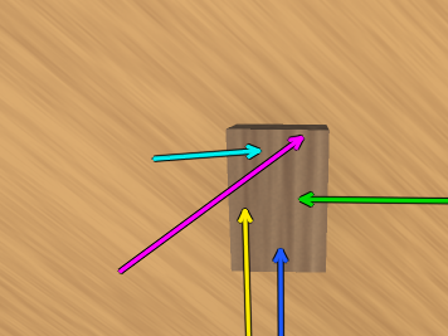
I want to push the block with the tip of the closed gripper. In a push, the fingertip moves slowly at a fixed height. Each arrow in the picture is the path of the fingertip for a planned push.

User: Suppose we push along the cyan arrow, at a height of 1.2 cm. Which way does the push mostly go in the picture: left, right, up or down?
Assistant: right

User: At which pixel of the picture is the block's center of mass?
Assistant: (280, 196)

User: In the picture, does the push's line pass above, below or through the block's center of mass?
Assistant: Above it

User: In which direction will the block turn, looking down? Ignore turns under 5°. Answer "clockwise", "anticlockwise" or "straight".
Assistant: clockwise
